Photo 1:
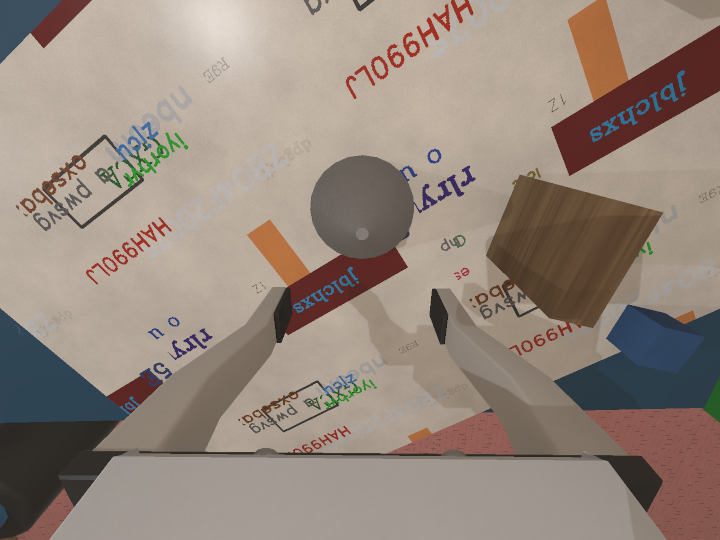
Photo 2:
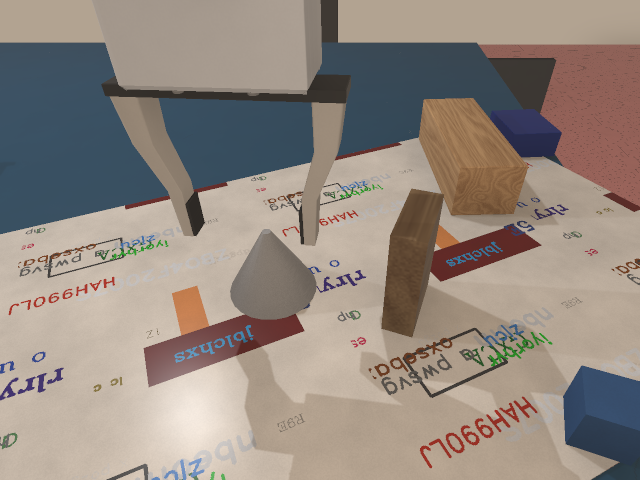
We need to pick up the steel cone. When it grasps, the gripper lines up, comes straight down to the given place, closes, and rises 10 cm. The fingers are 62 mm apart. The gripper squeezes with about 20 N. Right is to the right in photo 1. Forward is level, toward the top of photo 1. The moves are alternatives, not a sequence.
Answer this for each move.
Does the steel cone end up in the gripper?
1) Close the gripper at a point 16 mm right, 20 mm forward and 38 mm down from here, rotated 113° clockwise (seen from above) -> No
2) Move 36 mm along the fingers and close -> No
